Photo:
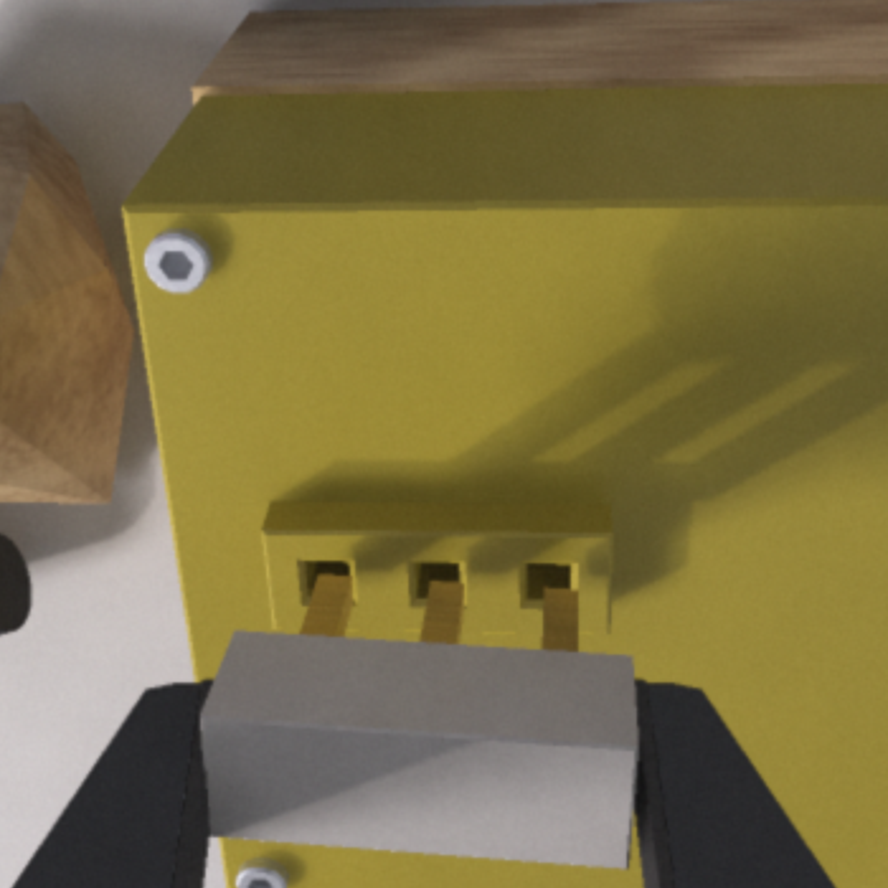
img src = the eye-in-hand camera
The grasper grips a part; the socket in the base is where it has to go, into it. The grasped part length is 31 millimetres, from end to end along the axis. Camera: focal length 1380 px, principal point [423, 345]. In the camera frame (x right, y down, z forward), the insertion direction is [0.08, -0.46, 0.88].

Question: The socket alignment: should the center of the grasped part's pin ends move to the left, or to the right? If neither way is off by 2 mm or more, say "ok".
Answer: ok

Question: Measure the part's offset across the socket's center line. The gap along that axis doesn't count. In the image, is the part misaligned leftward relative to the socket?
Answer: No

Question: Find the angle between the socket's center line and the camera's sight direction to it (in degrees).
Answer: 38 deg

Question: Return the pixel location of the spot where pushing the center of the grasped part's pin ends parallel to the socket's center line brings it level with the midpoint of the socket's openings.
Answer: [448, 581]

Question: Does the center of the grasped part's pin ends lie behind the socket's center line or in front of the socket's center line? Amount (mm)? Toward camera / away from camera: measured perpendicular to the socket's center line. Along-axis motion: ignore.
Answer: In front, 0.7 mm

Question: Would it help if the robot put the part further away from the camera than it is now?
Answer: Yes

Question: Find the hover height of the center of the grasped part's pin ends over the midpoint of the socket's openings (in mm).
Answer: 2.7 mm

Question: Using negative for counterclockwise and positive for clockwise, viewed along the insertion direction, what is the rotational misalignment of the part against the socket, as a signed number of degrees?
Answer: +2°

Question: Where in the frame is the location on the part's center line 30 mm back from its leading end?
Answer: [417, 785]

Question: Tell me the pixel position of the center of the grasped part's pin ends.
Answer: [447, 596]

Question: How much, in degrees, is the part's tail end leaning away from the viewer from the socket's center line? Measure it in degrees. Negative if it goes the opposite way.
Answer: -5

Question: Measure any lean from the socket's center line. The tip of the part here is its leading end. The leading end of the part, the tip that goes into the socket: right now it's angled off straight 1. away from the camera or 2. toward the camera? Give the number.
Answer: 1

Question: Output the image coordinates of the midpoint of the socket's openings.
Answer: [437, 584]

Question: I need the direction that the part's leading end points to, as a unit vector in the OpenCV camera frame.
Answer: [0.10, -0.38, 0.92]

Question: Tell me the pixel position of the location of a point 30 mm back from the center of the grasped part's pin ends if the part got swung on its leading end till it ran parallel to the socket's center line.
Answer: [426, 810]

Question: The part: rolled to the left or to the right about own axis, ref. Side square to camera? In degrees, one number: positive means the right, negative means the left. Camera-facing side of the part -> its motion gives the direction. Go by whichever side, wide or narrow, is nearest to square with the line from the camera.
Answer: -7
